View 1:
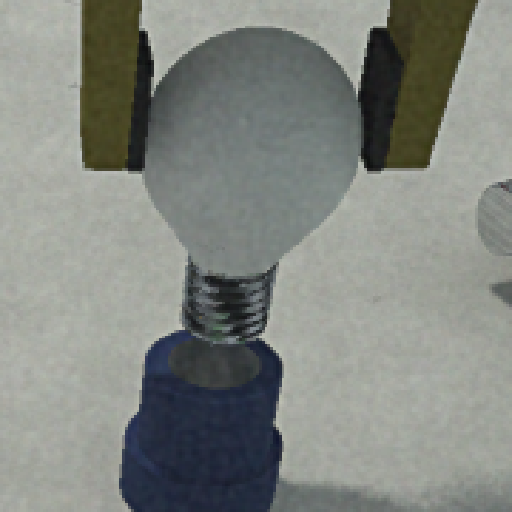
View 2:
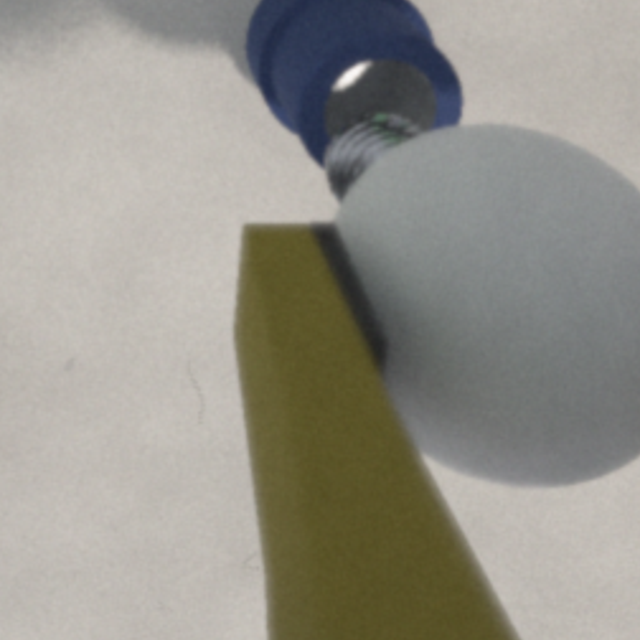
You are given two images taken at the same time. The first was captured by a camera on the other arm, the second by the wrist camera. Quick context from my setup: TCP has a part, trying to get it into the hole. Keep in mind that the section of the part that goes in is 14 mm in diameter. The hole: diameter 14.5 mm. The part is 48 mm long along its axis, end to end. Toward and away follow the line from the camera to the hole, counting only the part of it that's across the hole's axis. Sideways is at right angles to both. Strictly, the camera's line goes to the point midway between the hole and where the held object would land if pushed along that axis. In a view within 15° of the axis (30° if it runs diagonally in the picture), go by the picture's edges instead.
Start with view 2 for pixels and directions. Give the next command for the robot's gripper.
Swing the part's back end 5 degrees to the left and 5 degrees away from the viewer, pivoting on its leading end. Move the part 4.0 mm to the right and 3.0 mm toward the viewer. Then push it straight in.
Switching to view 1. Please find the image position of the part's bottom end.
(223, 320)
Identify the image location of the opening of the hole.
(213, 362)
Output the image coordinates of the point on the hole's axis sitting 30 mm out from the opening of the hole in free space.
(237, 188)
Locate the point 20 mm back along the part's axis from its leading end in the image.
(239, 214)
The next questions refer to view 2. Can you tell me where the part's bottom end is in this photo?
(376, 162)
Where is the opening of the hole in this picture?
(380, 111)
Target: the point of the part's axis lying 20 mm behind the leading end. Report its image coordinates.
(442, 235)
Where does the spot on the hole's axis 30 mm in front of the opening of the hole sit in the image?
(478, 244)
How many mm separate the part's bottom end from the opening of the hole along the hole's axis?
4.6 mm
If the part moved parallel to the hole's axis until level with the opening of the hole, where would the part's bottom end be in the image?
(365, 145)
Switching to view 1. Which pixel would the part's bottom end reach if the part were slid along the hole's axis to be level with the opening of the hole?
(220, 345)
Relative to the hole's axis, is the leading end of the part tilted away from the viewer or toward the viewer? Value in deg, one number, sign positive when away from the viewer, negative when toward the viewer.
+7
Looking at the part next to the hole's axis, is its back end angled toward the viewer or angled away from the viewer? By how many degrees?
7 degrees toward
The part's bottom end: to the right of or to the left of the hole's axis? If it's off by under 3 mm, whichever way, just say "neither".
neither
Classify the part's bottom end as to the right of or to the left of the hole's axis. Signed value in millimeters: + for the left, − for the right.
-0.6
